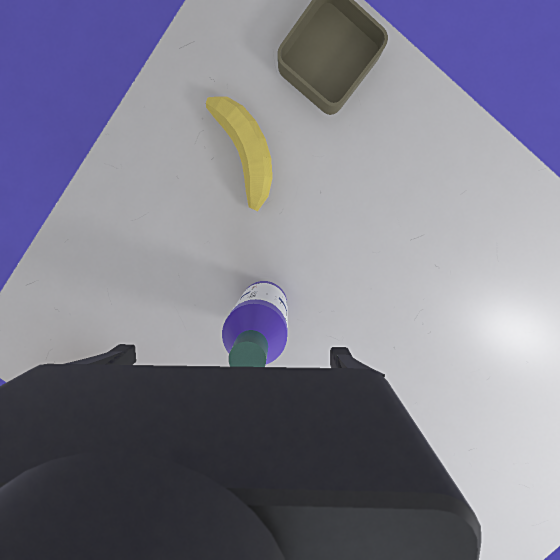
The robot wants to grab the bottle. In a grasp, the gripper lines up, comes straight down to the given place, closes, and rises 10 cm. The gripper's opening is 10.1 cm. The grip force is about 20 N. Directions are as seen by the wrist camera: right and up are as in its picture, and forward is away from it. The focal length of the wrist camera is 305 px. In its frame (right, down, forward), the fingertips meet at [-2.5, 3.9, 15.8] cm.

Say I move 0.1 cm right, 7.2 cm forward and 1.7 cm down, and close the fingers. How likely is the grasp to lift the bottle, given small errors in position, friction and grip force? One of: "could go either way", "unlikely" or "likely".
likely

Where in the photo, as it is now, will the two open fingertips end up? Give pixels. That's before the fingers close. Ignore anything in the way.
[182, 353] and [315, 355]
